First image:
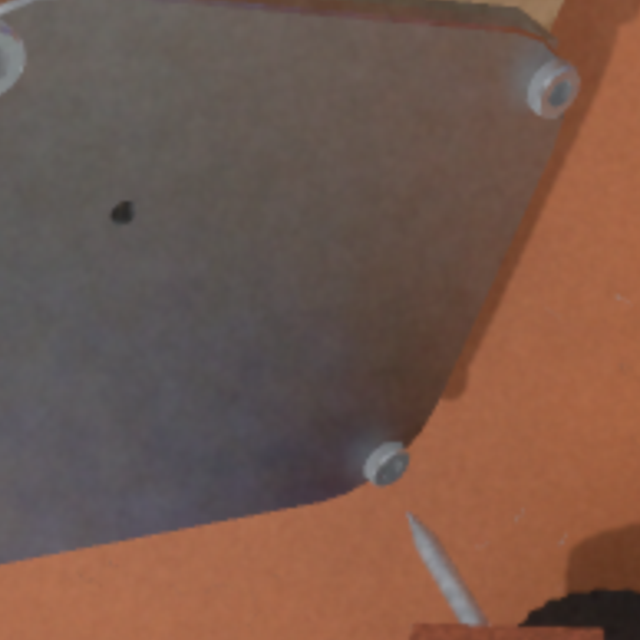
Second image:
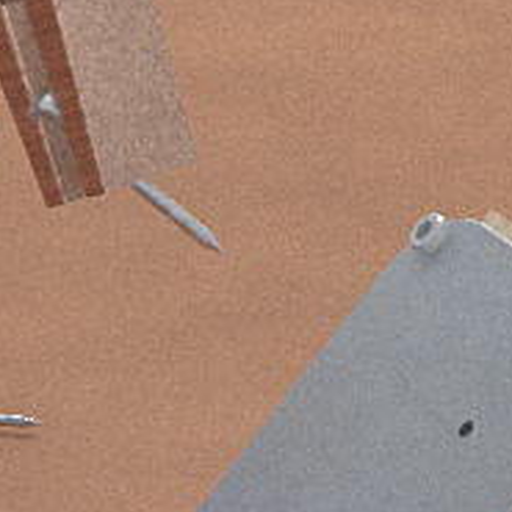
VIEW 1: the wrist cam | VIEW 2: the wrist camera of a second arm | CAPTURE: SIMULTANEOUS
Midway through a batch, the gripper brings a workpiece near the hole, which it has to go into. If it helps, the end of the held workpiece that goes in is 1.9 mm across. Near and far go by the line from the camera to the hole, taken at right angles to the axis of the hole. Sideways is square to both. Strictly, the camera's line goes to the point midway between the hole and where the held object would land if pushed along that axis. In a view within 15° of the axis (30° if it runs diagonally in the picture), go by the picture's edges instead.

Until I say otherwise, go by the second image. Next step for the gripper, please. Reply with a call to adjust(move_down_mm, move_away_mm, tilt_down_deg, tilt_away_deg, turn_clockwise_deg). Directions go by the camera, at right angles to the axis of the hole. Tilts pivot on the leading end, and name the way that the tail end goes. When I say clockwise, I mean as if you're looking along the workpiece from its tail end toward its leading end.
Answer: adjust(-0.4, 0.2, 3, -12, 0)
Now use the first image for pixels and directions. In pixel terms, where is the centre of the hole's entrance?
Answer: (123, 213)
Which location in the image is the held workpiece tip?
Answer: (408, 512)
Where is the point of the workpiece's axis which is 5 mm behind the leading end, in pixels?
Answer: (440, 565)
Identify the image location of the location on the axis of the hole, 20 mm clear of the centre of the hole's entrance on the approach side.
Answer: (251, 351)
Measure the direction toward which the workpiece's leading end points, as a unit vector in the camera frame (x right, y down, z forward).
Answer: [-0.49, -0.81, 0.31]
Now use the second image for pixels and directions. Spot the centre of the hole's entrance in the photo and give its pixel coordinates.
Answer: (465, 429)
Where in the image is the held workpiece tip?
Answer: (224, 254)
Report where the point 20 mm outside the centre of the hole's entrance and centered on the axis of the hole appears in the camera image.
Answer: (351, 344)
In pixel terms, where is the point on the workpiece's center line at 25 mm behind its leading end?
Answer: (56, 114)
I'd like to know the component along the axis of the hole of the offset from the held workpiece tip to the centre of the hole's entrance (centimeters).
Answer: 4.06 cm
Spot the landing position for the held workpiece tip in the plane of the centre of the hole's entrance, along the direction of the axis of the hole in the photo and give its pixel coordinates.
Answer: (464, 432)
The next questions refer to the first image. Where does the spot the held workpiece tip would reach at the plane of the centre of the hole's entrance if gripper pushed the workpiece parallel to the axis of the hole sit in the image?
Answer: (128, 210)
